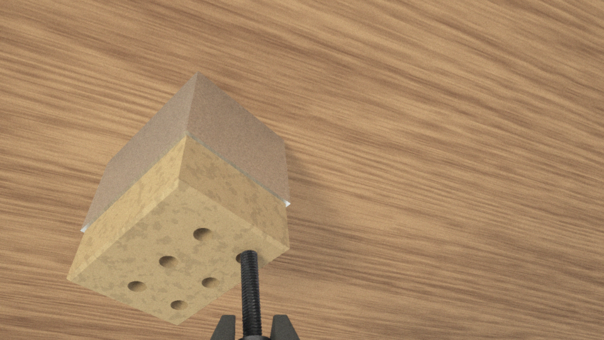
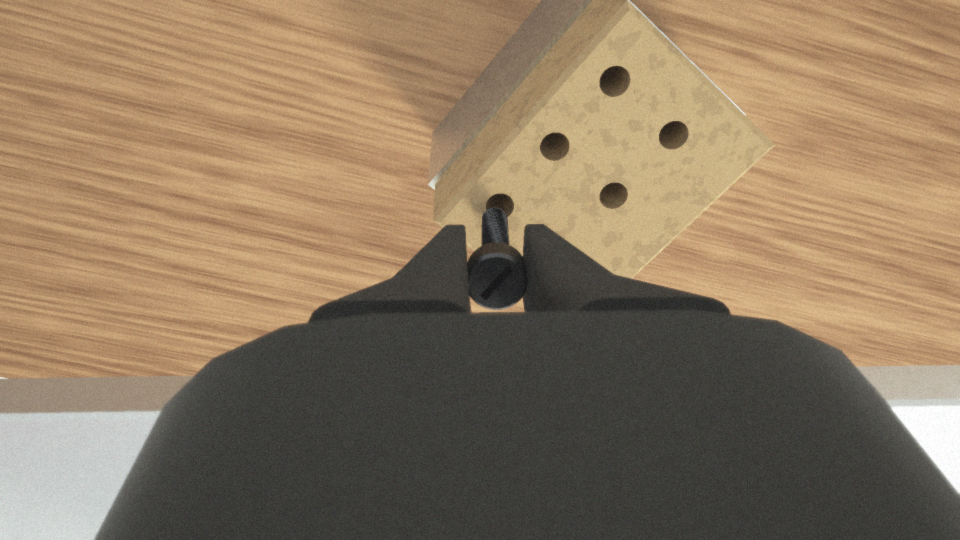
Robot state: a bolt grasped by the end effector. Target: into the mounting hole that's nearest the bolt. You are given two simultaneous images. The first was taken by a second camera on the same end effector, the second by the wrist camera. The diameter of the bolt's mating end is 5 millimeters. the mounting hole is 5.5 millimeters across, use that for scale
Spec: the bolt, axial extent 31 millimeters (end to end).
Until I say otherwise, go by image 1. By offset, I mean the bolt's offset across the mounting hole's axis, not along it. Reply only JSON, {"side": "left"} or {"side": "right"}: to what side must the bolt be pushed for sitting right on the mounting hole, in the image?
{"side": "left"}

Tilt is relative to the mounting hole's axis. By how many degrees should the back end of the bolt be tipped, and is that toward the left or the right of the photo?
2.4°, toward the left.

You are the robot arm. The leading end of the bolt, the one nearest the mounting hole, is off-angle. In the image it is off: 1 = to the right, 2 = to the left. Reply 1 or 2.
2

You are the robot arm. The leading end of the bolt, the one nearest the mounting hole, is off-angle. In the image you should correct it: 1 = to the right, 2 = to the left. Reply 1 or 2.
1

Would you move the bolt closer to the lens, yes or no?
No

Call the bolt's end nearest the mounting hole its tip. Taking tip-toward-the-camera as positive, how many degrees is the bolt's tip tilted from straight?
6.9 degrees

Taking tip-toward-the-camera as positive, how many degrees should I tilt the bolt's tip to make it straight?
-6.9 degrees

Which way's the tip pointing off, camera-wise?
Toward the camera.
